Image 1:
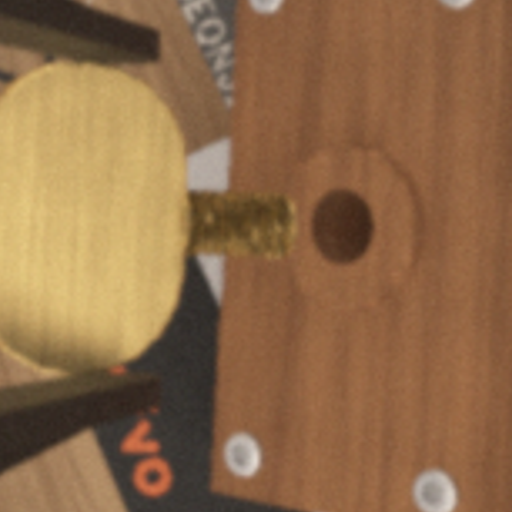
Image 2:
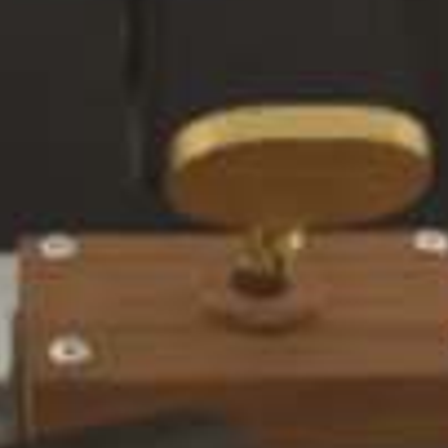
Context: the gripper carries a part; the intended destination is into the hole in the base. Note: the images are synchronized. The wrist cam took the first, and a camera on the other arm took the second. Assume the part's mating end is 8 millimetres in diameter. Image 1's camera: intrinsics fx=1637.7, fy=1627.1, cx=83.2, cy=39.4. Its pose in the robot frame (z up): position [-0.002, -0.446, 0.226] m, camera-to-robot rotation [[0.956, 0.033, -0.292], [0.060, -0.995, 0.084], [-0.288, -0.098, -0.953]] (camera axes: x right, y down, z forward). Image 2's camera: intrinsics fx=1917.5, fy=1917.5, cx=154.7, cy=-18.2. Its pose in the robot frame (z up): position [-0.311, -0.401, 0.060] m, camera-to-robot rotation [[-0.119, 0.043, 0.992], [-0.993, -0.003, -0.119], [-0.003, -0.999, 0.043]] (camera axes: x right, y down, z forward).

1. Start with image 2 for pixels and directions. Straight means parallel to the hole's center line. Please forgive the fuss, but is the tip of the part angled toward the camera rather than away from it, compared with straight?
No
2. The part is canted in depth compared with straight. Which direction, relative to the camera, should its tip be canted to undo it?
Toward the camera
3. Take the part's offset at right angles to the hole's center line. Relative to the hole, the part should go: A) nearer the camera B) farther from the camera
B
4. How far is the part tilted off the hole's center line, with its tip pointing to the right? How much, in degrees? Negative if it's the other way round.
-7
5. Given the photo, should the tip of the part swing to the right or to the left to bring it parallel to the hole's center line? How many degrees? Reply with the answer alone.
7° right
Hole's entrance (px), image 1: (341, 226)
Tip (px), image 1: (285, 226)
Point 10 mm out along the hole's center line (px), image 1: (292, 224)
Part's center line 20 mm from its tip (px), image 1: (122, 218)
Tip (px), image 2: (267, 252)
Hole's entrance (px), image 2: (258, 283)
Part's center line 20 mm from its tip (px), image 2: (290, 187)
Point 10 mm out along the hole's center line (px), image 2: (263, 225)
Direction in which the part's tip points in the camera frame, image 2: [-0.11, 0.56, 0.82]
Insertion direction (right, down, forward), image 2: [-0.05, 0.92, 0.40]
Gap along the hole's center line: 7.2 mm
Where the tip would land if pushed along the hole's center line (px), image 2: (264, 294)
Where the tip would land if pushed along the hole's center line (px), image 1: (320, 227)
